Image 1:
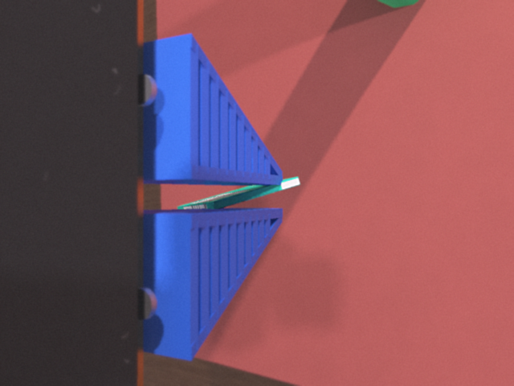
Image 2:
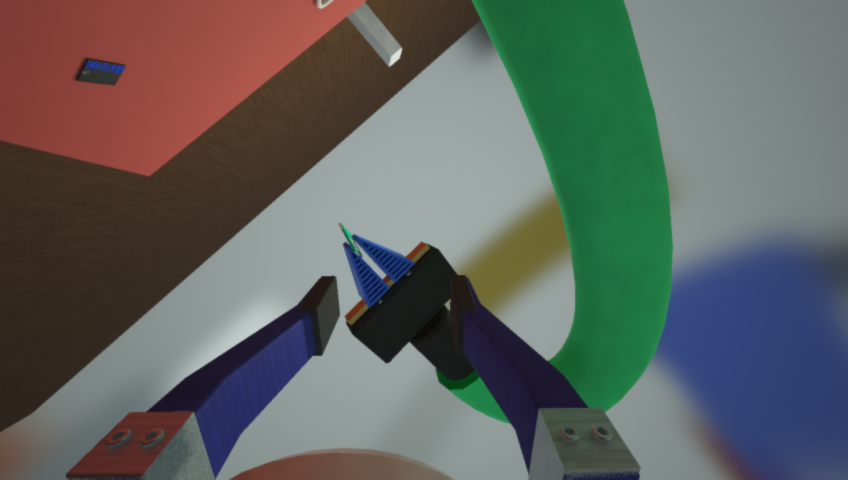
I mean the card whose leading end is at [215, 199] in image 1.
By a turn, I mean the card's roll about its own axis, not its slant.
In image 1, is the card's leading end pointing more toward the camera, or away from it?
away

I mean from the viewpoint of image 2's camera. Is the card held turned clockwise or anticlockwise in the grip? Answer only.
clockwise
